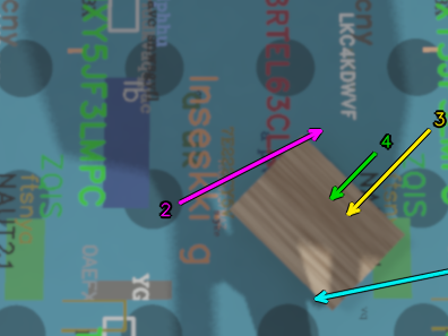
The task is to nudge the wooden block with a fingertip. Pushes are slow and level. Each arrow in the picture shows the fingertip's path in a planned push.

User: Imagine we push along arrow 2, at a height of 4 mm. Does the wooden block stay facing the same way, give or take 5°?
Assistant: No.
